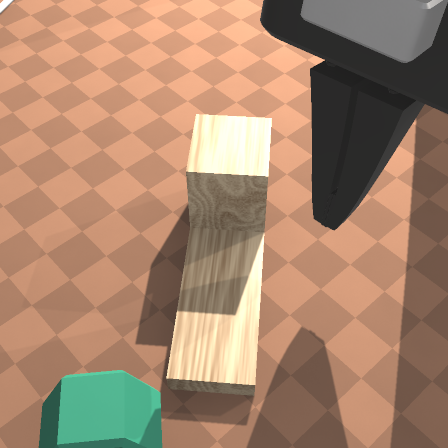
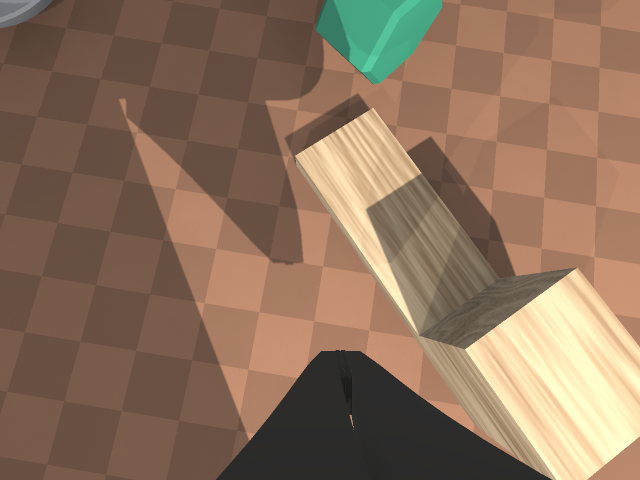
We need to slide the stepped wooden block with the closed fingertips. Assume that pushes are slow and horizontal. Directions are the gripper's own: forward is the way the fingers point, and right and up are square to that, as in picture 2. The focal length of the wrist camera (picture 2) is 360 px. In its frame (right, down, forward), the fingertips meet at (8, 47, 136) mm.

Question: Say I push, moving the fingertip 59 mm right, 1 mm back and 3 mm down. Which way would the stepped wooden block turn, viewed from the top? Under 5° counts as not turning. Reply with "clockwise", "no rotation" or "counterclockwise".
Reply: counterclockwise

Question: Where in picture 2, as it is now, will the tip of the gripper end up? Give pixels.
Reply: (496, 373)

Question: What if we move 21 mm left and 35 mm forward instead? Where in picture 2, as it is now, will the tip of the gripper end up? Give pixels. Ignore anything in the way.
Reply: (290, 336)

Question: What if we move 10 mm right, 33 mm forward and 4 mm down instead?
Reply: (357, 347)

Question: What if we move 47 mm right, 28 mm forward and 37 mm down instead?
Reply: (437, 419)

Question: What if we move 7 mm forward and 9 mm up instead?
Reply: (339, 335)

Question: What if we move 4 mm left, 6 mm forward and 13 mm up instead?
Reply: (329, 328)

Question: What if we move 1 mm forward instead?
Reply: (340, 365)

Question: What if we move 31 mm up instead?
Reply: (340, 283)
